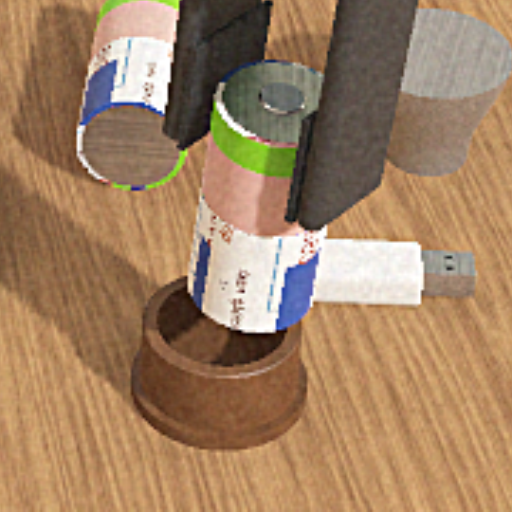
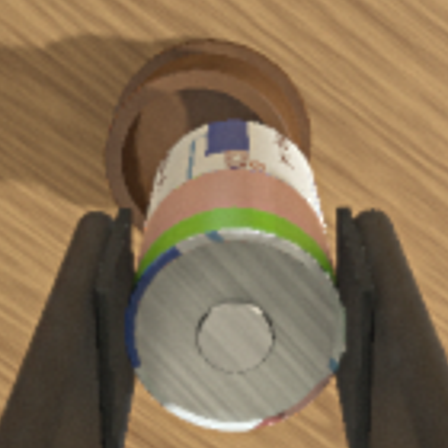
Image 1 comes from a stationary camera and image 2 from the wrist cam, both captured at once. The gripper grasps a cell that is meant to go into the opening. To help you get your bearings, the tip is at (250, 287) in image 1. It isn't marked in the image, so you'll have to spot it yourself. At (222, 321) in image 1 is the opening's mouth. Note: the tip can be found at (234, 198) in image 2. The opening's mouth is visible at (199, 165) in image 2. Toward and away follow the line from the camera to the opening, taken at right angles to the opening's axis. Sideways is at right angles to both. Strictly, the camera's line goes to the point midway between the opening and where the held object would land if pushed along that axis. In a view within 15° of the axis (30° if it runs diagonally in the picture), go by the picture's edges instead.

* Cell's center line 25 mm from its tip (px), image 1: (265, 197)
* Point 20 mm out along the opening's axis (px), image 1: (225, 247)
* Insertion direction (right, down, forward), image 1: [0.00, 0.86, 0.51]
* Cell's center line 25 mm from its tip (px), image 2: (234, 255)
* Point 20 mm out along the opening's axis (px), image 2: (181, 201)
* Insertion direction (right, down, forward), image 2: [0.10, -0.30, 0.95]
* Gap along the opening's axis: 14.5 mm
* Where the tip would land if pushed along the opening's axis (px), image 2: (243, 172)
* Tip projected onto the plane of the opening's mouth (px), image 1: (247, 341)

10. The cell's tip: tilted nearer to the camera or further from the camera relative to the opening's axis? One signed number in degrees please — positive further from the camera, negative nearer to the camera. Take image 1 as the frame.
4.1

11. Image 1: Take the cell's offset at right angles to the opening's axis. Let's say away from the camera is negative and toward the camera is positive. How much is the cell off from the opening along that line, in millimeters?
+5.6 mm

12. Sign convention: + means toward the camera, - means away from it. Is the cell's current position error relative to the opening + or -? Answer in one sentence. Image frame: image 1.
The error is +.

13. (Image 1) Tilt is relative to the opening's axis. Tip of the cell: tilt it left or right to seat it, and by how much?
Right by 4.6°
